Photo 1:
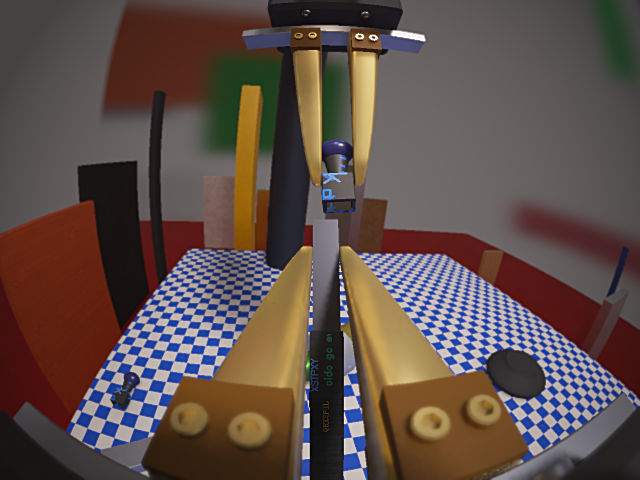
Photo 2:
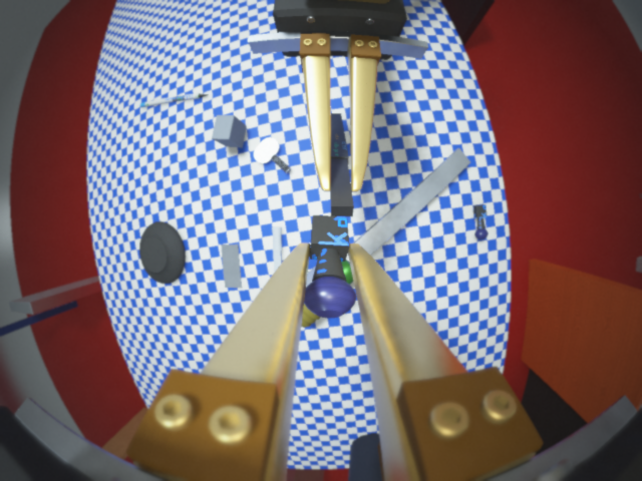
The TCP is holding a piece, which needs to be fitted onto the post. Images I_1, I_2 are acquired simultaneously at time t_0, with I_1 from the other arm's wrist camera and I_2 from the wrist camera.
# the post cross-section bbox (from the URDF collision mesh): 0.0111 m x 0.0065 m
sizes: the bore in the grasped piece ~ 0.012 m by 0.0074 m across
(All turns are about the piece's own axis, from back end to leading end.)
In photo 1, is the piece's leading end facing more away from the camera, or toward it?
Toward
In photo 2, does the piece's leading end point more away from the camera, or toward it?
Away
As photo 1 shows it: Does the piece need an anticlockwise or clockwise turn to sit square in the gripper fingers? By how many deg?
Clockwise, 5°
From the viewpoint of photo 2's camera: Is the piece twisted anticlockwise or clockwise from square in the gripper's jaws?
Clockwise
